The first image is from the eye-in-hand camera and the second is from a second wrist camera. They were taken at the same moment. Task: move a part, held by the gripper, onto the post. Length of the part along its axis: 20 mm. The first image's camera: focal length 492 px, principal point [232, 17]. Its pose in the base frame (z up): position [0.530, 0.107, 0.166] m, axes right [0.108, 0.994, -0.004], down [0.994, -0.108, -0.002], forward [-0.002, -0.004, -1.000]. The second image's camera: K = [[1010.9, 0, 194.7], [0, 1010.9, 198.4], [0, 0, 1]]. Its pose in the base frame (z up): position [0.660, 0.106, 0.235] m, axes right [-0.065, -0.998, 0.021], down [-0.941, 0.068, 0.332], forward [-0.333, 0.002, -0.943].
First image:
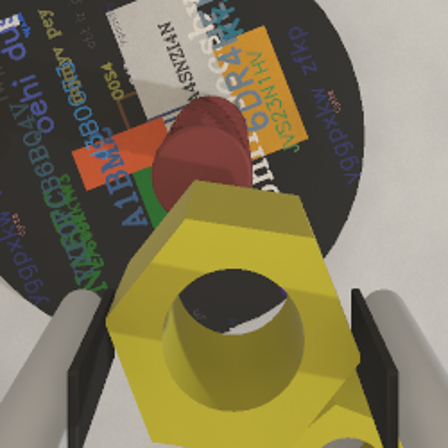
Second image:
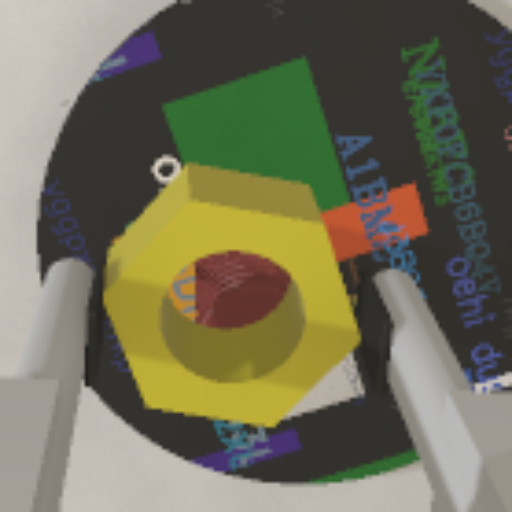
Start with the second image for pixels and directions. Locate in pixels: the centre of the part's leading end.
[227, 270]
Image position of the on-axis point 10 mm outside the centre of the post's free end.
[260, 364]
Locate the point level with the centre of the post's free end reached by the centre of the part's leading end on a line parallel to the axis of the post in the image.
[224, 253]
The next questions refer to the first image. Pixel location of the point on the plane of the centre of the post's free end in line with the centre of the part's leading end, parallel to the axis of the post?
[233, 258]
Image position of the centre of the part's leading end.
[233, 277]
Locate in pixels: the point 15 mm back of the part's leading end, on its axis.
[233, 320]
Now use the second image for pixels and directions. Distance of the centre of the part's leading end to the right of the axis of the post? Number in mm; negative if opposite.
-3.6
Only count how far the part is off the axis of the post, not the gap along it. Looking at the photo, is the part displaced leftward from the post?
Yes
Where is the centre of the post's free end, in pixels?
[256, 340]
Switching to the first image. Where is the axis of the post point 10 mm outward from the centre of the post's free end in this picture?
[197, 192]
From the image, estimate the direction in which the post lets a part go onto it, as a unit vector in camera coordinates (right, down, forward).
[0.00, 0.00, 1.00]
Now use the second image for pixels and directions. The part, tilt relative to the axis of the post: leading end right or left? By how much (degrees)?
0°
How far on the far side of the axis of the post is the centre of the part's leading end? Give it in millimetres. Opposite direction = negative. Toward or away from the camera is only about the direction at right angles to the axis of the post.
-19.6
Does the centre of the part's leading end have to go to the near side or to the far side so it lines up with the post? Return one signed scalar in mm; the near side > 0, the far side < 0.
-19.6
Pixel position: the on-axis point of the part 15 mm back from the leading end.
[231, 304]
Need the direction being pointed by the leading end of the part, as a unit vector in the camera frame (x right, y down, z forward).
[-0.02, -0.33, 0.94]
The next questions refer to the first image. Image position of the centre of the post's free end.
[201, 176]
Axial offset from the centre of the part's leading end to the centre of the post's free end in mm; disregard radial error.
8.2 mm
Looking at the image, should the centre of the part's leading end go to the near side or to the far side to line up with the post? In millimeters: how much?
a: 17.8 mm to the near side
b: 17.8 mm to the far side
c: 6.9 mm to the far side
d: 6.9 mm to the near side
a
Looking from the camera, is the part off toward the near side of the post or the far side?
Far side
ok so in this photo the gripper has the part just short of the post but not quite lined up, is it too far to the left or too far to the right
too far to the right
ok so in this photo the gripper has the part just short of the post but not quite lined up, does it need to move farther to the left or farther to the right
farther to the left
